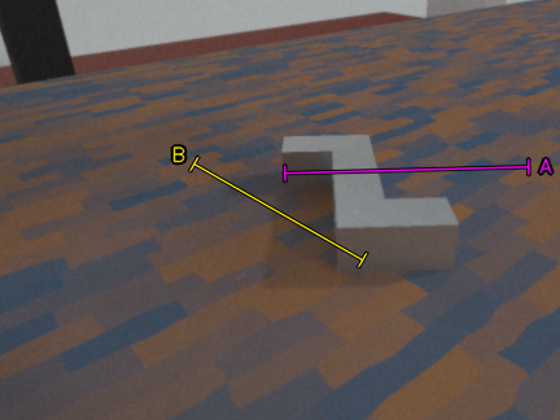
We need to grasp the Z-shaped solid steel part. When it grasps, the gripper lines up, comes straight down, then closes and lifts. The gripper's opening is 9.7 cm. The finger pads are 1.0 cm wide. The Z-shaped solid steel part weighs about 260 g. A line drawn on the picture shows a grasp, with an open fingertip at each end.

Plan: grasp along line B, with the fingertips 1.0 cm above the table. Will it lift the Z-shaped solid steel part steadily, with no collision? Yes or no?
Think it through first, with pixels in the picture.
Open fingertips: (194, 164) and (362, 260)
Way in: clear.
The fingers overlap it by 0.7 cm from their tips.
They only catch its edge, so the first finger pushes it aside.
Answer: No
